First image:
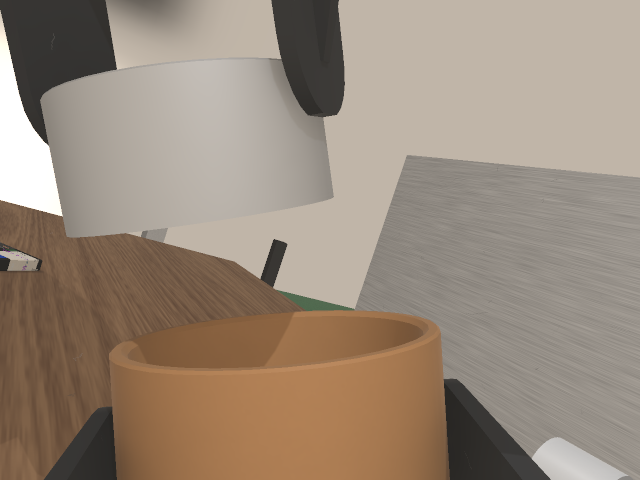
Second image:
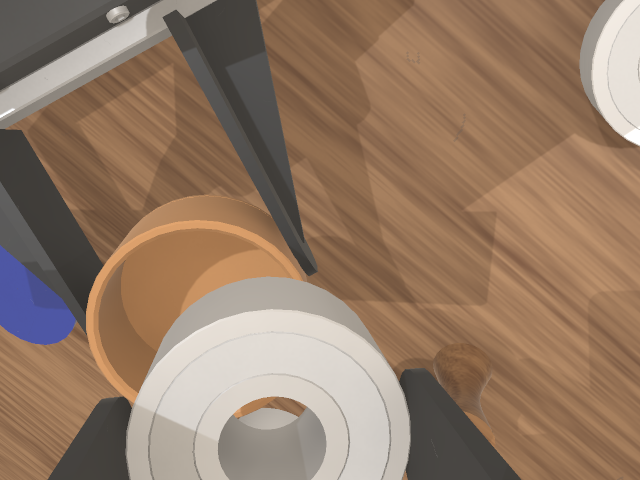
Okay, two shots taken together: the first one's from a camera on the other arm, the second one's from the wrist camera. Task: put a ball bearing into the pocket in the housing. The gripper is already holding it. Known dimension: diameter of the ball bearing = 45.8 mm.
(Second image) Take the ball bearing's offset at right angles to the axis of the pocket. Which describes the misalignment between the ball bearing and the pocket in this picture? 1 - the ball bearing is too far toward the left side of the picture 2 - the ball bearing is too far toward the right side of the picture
2

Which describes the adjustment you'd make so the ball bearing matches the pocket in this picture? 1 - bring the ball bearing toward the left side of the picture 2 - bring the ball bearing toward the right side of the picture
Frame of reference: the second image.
1

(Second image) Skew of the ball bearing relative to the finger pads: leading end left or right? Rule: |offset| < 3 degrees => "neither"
neither

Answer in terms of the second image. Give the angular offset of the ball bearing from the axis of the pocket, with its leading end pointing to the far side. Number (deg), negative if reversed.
8.1

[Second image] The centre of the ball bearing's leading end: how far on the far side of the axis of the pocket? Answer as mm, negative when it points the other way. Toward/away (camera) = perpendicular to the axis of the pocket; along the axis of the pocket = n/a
1.8
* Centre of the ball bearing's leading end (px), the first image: (206, 214)
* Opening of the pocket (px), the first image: (278, 332)
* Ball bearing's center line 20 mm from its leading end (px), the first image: (187, 99)
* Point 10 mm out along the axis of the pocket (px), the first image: (274, 270)
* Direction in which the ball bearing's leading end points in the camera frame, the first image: [0.14, 0.98, 0.12]
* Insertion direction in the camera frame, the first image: [0.06, 1.00, 0.00]
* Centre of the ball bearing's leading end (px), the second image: (268, 388)
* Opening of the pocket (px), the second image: (202, 328)
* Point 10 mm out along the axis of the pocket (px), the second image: (197, 350)
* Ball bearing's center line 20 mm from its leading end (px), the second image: (272, 441)
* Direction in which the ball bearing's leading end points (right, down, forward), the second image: [-0.12, -0.17, 0.98]
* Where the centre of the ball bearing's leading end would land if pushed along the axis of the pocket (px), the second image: (267, 340)
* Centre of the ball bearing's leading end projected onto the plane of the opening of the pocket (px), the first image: (213, 328)

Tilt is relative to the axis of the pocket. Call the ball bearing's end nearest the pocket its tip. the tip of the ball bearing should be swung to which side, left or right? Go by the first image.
left

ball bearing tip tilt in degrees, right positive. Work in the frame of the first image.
5.2
